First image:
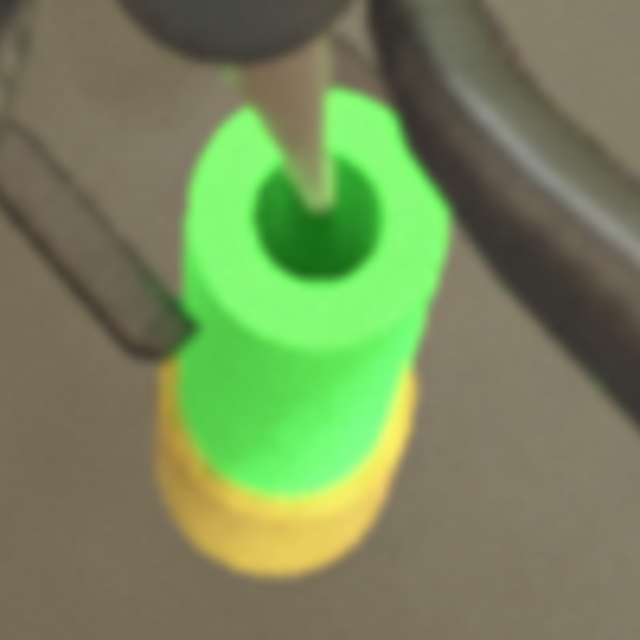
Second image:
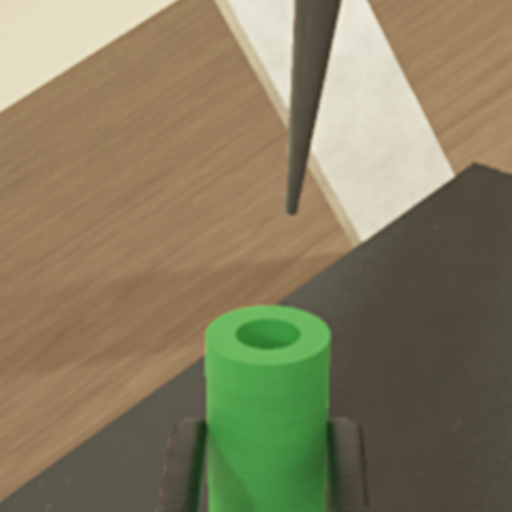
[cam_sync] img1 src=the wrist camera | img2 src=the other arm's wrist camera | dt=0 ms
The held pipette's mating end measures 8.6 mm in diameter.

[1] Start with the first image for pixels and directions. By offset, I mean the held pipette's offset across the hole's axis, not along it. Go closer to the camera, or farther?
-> Farther.

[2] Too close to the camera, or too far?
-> Too close.

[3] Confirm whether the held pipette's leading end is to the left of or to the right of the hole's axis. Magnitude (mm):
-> 0.2 mm left
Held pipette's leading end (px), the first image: (318, 195)
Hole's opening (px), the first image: (318, 216)
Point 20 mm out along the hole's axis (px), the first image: (335, 129)
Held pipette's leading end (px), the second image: (290, 212)
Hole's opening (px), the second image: (267, 333)
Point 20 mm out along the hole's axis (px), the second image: (268, 199)
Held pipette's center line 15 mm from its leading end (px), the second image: (304, 108)
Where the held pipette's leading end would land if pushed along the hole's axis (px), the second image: (289, 327)
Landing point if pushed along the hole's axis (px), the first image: (304, 268)

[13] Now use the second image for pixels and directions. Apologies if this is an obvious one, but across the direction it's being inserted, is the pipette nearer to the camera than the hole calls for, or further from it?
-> further
